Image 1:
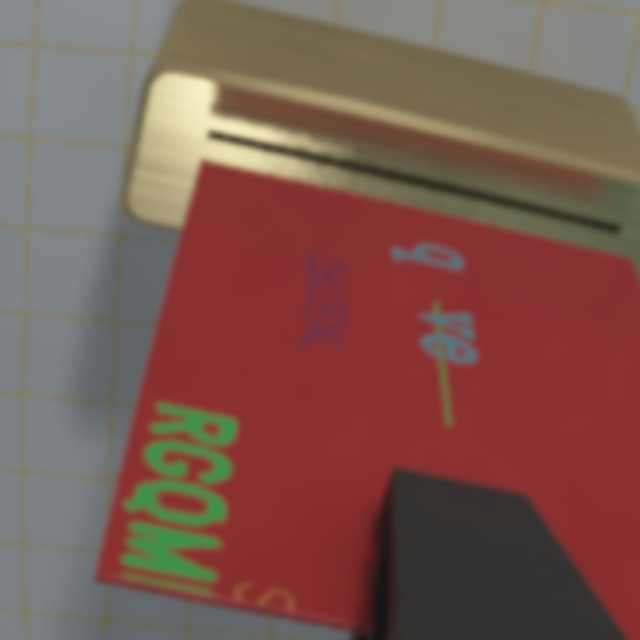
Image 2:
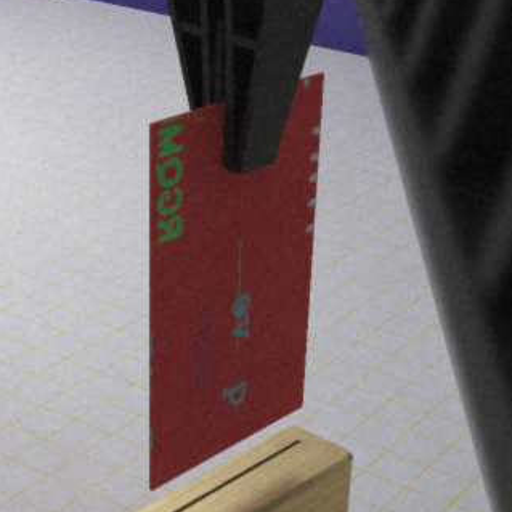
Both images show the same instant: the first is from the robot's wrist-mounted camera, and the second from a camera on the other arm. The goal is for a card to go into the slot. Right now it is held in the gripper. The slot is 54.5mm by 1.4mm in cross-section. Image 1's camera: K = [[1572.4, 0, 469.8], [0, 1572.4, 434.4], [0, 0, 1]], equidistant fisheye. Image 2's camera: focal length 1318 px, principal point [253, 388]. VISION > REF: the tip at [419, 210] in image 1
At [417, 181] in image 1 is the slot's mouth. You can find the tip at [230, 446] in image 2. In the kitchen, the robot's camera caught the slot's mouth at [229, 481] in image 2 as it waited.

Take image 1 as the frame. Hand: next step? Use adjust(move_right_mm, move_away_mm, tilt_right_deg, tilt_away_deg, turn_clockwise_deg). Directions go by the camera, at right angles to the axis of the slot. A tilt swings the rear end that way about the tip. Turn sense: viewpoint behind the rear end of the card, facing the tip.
adjust(0.2, 0.0, 0, 0, 0)
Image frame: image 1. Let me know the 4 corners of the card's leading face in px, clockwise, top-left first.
[212, 160], [621, 255], [619, 261], [210, 167]
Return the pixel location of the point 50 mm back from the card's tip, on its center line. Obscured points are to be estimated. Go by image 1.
[439, 410]
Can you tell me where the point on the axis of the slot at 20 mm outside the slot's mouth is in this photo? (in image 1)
[424, 242]
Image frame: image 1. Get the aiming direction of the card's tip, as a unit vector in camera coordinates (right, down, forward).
[-0.06, -0.49, 0.87]
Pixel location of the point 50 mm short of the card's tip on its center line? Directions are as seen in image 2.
[236, 255]
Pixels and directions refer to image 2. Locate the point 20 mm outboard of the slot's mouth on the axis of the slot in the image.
[231, 410]
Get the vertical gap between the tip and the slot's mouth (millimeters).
10.1 mm
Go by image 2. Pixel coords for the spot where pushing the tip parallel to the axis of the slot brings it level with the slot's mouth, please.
[229, 481]
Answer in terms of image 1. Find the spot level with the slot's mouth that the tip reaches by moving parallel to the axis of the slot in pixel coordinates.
[416, 181]
